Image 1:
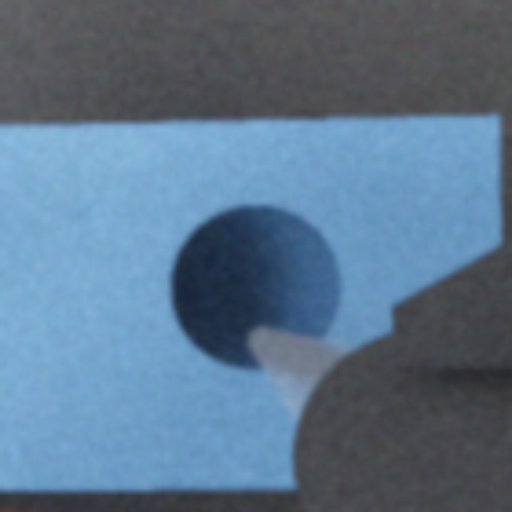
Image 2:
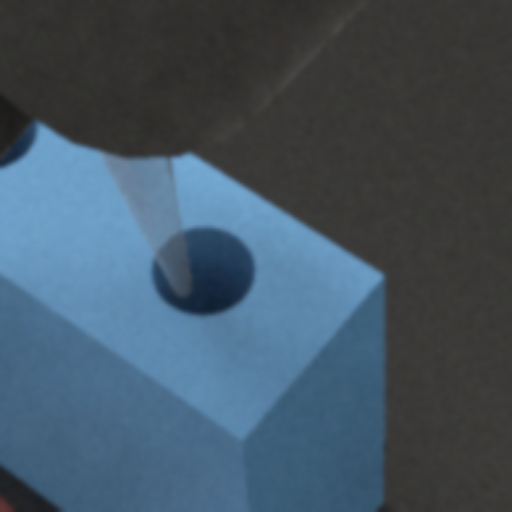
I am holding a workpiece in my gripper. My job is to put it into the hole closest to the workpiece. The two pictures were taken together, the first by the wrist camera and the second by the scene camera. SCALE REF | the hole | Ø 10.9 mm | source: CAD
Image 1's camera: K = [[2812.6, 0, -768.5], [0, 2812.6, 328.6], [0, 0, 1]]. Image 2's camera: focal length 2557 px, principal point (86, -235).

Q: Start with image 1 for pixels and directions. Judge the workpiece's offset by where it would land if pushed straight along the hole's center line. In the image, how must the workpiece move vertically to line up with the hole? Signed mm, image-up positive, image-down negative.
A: +3.5 mm
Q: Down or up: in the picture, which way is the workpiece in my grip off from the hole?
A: down
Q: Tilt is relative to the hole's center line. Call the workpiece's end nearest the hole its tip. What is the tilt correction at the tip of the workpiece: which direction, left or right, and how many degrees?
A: Left, 3°
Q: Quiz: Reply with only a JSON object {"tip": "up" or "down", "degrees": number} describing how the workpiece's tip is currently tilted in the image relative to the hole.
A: {"tip": "up", "degrees": 7}
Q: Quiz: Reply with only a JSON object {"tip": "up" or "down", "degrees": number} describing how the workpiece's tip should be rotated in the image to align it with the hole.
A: {"tip": "down", "degrees": 7}
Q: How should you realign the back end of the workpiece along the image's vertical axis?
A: Tilt it up
